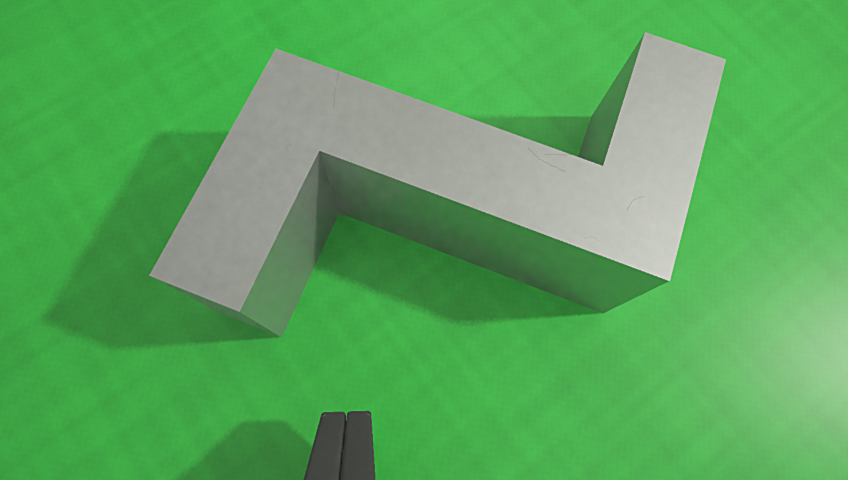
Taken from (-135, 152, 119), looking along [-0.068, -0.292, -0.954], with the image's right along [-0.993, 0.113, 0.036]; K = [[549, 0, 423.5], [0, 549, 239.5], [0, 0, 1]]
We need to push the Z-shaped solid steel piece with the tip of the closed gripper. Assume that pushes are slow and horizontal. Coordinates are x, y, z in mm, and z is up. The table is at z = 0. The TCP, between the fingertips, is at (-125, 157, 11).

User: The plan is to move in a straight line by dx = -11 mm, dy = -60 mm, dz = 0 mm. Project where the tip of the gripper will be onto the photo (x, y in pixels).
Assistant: (379, 150)

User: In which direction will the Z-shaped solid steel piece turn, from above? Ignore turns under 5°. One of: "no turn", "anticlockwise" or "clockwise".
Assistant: clockwise
